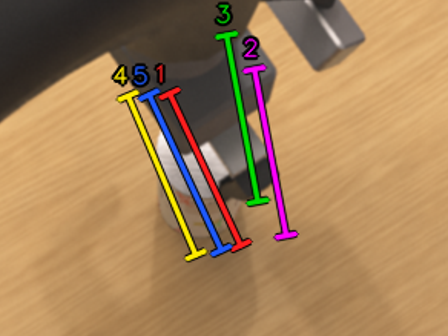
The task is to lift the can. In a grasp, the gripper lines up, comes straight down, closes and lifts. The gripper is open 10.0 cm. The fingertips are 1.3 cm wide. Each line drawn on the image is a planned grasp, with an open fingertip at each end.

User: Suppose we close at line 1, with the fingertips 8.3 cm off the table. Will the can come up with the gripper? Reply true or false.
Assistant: true
